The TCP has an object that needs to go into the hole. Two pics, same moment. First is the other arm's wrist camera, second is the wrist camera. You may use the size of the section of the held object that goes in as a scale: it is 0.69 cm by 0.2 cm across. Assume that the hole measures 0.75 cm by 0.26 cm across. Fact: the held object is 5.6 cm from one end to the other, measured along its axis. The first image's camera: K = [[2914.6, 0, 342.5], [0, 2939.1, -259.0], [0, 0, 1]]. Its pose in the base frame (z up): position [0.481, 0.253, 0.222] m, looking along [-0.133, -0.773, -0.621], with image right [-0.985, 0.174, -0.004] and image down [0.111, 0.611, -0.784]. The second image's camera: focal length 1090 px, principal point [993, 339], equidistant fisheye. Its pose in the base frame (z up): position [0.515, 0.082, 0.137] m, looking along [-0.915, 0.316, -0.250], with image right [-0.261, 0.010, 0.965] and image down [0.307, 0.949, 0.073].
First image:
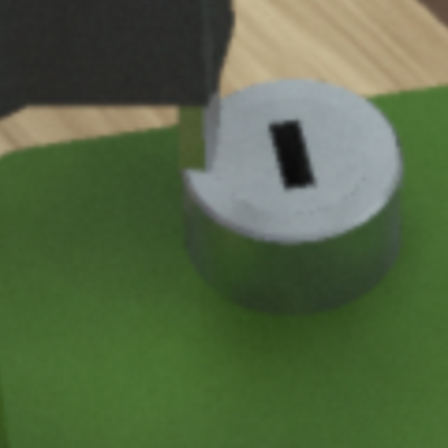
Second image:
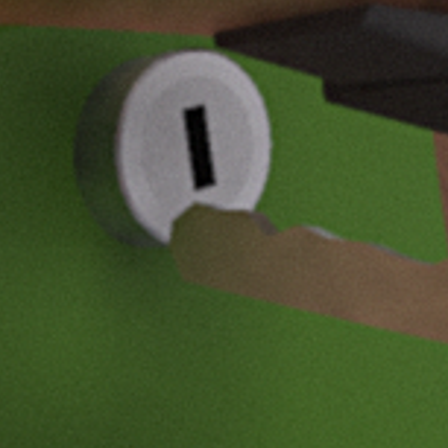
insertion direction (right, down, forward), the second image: [-0.97, -0.07, 0.25]
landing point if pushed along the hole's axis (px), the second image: [139, 234]
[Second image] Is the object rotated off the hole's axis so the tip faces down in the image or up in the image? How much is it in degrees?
up, 5°
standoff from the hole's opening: 0.007 m
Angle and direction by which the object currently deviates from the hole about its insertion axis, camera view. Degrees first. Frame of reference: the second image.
21° clockwise
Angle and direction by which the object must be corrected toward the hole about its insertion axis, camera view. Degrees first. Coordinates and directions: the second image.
21° counterclockwise
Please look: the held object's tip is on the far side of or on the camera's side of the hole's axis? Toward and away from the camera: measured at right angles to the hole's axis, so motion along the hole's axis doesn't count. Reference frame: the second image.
camera's side
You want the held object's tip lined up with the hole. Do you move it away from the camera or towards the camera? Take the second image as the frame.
away
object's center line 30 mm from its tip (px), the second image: [430, 283]
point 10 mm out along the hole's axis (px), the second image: [261, 143]
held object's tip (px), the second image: [179, 235]
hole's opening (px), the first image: [291, 154]
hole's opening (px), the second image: [199, 147]
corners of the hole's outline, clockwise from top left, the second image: [181, 109], [204, 103], [216, 185], [194, 192]
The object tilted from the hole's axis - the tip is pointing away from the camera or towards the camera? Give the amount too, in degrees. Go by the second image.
towards, 1°
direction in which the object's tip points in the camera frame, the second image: [-0.96, -0.16, 0.21]
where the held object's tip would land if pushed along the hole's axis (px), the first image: [204, 222]
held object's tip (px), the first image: [201, 159]
